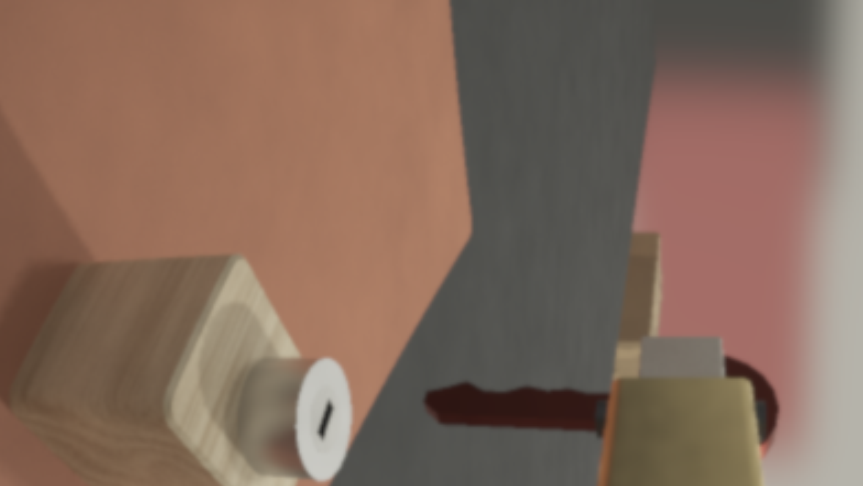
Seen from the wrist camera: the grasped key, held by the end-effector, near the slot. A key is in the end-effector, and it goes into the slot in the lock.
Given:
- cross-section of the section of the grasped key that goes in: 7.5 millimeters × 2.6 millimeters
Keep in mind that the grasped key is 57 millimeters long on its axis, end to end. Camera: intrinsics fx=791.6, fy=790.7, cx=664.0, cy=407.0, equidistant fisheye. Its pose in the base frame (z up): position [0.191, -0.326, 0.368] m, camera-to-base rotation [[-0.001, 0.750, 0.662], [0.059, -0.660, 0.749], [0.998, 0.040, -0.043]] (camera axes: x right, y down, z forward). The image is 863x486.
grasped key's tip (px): (426,401)
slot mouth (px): (325,419)
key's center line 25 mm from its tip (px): (575,407)
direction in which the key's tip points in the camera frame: [-1.00, -0.04, 0.04]
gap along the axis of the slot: 28.7 mm
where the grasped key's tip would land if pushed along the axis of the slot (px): (277,395)
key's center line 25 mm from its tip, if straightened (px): (575,407)
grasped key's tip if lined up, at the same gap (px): (460,426)
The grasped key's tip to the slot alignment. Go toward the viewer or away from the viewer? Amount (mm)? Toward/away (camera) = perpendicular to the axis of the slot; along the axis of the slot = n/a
19.7 mm away
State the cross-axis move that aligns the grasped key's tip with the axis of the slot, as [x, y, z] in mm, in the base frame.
[16.4, 11.7, 0.0]
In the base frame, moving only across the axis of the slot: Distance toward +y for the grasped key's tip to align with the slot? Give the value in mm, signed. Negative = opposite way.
11.7
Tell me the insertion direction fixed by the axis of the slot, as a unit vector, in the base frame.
[0.00, 0.00, -1.00]
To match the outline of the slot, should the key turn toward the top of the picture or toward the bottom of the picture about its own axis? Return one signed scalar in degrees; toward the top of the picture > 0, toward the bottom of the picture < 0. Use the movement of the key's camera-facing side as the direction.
-8
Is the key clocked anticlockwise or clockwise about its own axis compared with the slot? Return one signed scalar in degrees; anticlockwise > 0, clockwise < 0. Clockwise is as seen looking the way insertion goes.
-8
